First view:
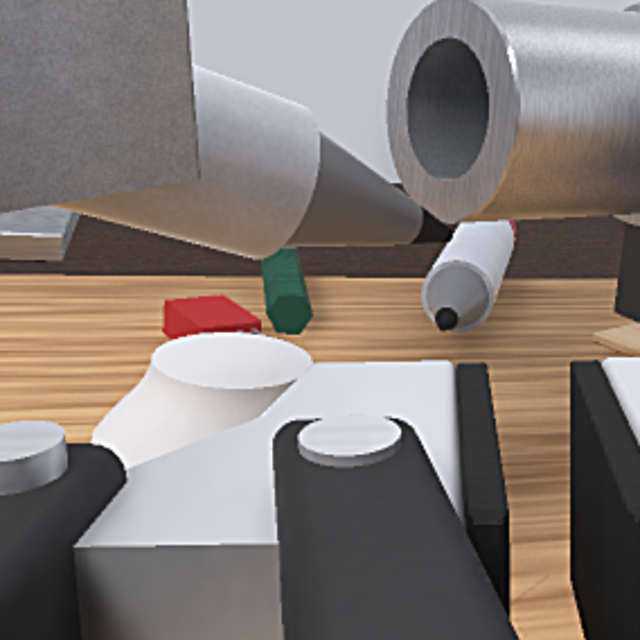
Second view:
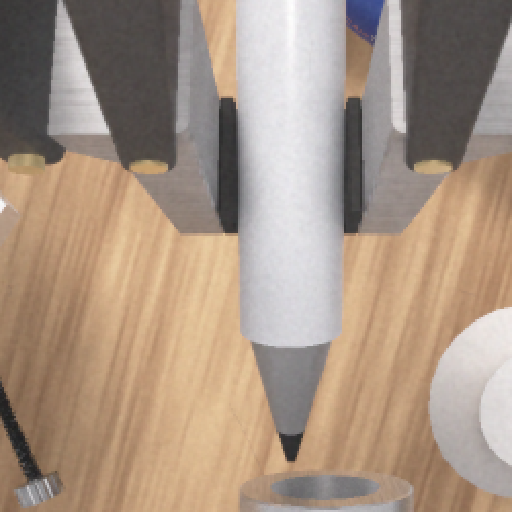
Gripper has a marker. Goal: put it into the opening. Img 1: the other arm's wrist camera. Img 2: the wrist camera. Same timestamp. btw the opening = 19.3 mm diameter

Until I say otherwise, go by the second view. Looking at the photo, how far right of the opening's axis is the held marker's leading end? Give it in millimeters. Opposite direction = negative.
-6

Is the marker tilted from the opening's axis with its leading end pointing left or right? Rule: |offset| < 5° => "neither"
neither

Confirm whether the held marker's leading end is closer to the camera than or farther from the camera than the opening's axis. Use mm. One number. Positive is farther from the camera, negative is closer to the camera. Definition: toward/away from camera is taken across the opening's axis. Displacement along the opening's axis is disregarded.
16

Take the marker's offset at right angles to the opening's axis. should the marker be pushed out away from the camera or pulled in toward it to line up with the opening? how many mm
pulled in toward the camera, 16 mm

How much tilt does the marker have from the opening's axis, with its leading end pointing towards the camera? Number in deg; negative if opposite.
-17

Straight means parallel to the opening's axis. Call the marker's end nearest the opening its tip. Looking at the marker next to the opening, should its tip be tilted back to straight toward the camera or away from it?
Its tip should be tilted back toward the camera.
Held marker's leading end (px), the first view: [448, 235]
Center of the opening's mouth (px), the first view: [445, 109]
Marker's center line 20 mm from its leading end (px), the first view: [324, 196]
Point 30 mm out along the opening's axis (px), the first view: [240, 104]
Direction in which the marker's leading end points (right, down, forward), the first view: [0.77, 0.26, 0.58]
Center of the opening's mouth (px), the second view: [325, 486]
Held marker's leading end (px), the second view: [290, 459]
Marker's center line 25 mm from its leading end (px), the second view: [290, 339]
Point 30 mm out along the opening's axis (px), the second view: [324, 317]
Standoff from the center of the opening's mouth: 2 mm
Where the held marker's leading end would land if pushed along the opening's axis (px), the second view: [290, 469]
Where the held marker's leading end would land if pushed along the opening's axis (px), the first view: [459, 235]
